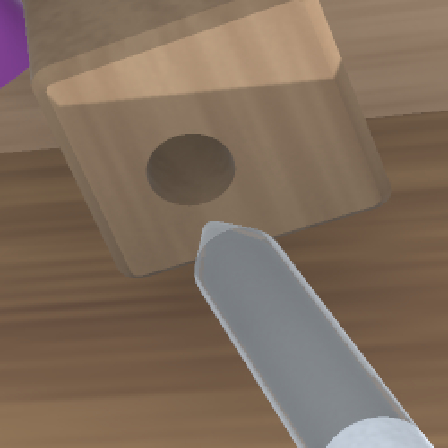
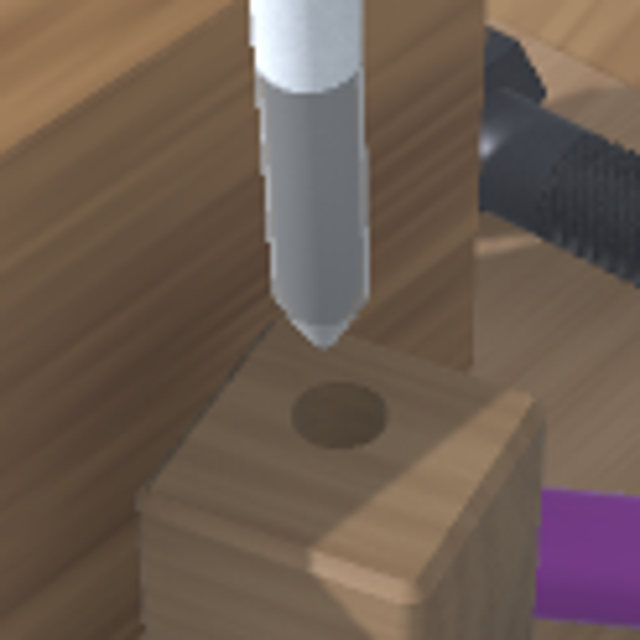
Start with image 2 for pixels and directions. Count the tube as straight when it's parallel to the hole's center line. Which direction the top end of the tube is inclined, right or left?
It is inclined to the left.

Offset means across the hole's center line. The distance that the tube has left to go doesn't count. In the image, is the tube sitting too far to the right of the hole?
No

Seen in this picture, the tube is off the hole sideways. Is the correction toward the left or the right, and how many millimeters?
Toward the right, 1.6 mm

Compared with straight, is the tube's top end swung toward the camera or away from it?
The top end is swung toward the camera.
